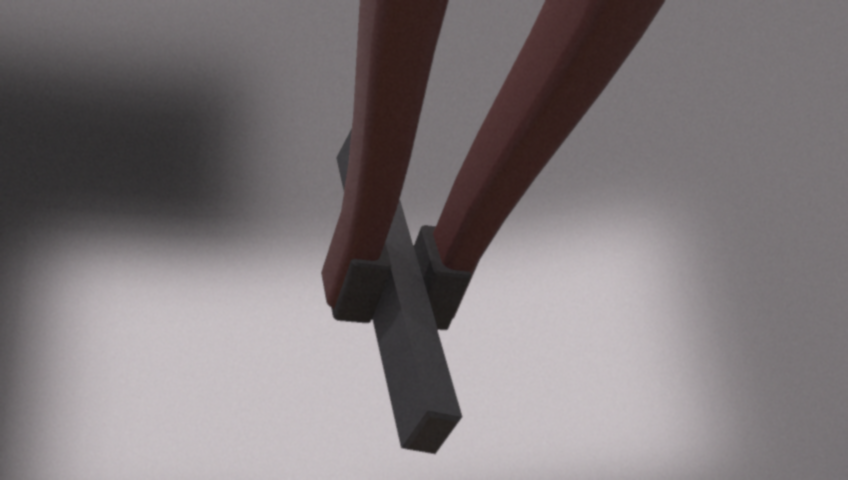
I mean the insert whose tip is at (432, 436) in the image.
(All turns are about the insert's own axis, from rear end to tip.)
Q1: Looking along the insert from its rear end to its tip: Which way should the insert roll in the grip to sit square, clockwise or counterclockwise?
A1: Clockwise
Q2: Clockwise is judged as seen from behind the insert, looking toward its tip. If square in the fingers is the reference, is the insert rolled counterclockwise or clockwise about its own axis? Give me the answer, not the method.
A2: Counterclockwise
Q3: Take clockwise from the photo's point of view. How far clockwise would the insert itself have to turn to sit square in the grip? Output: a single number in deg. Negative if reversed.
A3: -9.5
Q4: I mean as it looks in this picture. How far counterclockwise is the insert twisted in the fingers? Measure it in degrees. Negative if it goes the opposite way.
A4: -9.5
